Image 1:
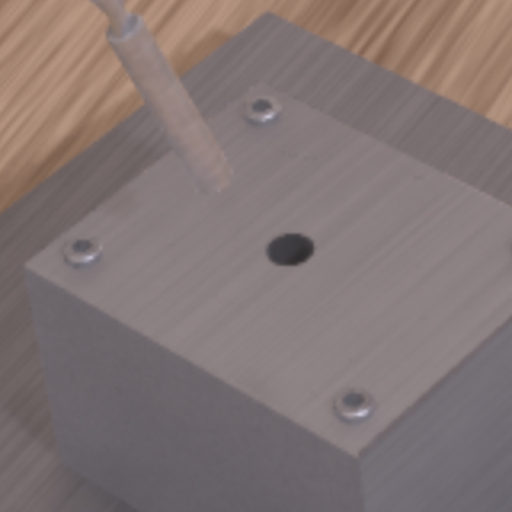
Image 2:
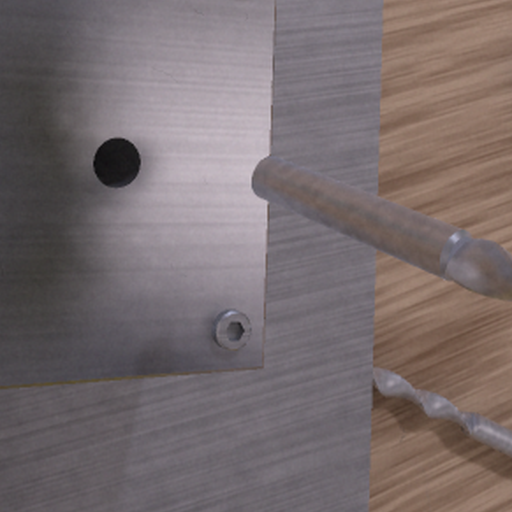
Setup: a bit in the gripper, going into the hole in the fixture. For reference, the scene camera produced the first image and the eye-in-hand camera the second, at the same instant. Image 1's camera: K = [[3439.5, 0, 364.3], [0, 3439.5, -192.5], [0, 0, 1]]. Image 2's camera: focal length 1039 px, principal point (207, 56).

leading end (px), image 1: (216, 182)
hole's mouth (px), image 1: (290, 249)
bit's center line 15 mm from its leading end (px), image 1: (165, 96)
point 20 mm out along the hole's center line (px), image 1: (274, 128)
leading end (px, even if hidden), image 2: (265, 175)
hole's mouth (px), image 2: (117, 162)
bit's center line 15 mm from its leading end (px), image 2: (364, 217)
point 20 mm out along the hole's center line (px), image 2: (187, 172)
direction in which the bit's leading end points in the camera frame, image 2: [-0.61, -0.18, 0.77]
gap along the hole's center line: 18 mm
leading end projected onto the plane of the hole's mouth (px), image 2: (193, 167)
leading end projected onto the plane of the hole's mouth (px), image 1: (232, 294)
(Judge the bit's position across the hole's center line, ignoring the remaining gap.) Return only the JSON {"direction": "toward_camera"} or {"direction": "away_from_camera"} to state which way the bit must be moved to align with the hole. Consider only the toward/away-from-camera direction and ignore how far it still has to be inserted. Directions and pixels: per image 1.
{"direction": "away_from_camera"}
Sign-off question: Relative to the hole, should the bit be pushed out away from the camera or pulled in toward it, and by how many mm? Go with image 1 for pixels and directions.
Out away from the camera, 7 mm
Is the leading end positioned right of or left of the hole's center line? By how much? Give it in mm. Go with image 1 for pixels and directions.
8 mm left
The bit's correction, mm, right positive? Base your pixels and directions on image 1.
8 mm
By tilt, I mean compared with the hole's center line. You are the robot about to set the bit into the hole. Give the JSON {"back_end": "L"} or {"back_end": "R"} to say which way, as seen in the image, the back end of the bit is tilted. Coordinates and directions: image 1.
{"back_end": "L"}
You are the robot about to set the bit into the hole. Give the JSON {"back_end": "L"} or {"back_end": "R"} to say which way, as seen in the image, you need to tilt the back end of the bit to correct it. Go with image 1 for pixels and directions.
{"back_end": "R"}
